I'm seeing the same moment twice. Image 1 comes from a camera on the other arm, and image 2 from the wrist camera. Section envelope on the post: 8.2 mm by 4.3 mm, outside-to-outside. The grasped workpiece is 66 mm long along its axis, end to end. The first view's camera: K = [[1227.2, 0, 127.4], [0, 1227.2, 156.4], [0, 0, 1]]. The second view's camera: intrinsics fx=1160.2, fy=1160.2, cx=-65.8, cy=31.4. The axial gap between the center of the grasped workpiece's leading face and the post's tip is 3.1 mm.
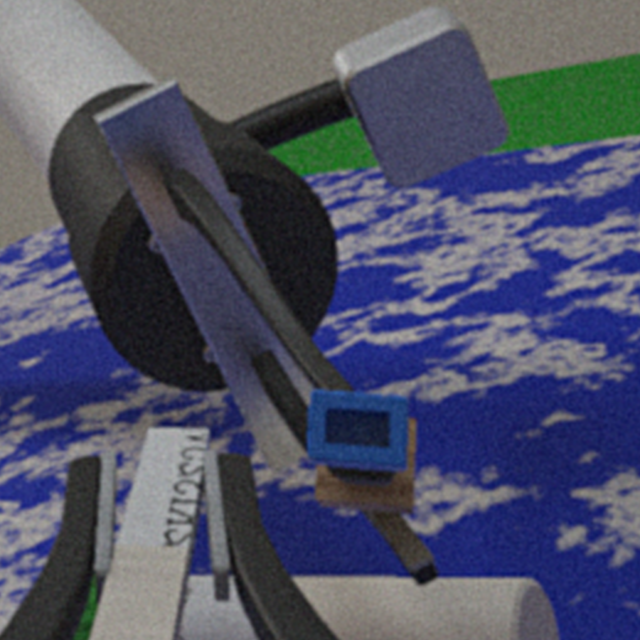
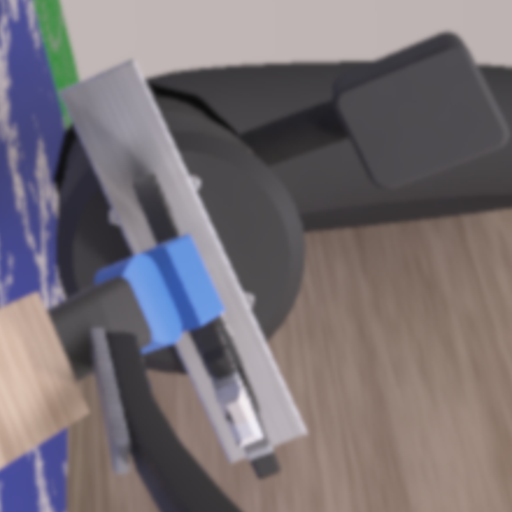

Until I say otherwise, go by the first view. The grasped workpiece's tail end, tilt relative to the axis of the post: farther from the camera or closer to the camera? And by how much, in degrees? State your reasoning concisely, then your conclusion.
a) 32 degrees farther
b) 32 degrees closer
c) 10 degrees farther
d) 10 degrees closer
Leading end at [357, 427]
50 mm back along its center line: [366, 461]
If it were straight, that would be at [347, 300]
The difference has a component of 139.8 px farther from the camera
At about 5.24 px/mm, that's 139.8 / 5.24 = 26.7 mm
Its tail end leans asin(26.7 / 50) = 32° that way, so its leading end points closer to the camera
So: a
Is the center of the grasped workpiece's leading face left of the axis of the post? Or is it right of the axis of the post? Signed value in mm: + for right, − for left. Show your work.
Leading end at [357, 427], post at [179, 439]
Gap along the axis ≈ 3.1 mm
Pushed straight on, it lands at [358, 437]
Its miss has a component of 177.8 px right
Scale that way ≈ 7.32 px/mm
Offset = 177.8 / 7.32 = 24.3 mm
So: 24.3
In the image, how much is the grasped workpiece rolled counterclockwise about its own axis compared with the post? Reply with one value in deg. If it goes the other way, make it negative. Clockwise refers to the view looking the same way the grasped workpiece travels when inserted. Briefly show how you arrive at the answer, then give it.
Across its leading end, its midline runs from [308, 423] to [407, 431]
Matched to the post, that would run from [308, 425] to [407, 429]
So it's rolled about 1° counterclockwise
So: 1
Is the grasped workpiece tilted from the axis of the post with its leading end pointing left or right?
Left
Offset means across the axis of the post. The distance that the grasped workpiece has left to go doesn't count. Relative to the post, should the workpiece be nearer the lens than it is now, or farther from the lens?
Farther
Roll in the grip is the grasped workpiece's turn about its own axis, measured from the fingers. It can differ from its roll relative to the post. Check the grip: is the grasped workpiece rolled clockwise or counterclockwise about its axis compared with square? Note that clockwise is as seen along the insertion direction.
Counterclockwise
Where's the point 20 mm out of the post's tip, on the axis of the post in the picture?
[193, 380]
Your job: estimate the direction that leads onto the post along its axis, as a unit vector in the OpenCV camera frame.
[-0.14, 0.24, -0.96]
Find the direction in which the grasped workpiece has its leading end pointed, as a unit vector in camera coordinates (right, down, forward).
[-0.20, -0.32, -0.92]
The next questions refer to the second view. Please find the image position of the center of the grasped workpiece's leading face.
[185, 280]
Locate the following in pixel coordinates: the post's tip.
[240, 420]
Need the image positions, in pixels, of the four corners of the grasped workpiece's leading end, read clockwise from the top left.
[145, 250], [190, 232], [226, 311], [179, 327]
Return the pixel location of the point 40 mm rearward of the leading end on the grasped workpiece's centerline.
[41, 356]
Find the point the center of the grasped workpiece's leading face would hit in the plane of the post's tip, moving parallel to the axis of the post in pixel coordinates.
[184, 277]
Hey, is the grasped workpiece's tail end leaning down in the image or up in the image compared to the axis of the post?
Down
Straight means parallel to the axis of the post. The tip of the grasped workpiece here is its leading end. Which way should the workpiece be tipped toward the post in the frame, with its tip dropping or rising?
dropping
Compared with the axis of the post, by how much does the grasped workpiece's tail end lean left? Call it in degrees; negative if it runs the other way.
31
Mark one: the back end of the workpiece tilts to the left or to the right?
left
